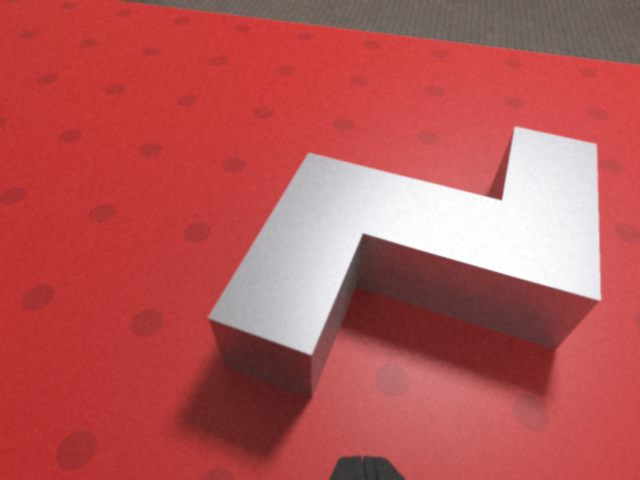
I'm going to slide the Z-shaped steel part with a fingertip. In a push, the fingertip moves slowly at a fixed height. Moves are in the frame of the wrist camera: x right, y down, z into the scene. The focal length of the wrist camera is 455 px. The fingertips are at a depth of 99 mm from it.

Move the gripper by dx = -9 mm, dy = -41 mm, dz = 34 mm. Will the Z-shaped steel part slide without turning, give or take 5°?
No

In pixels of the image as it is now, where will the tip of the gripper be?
[319, 266]

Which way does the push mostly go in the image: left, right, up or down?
up

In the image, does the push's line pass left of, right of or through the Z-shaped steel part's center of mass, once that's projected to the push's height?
Left of it
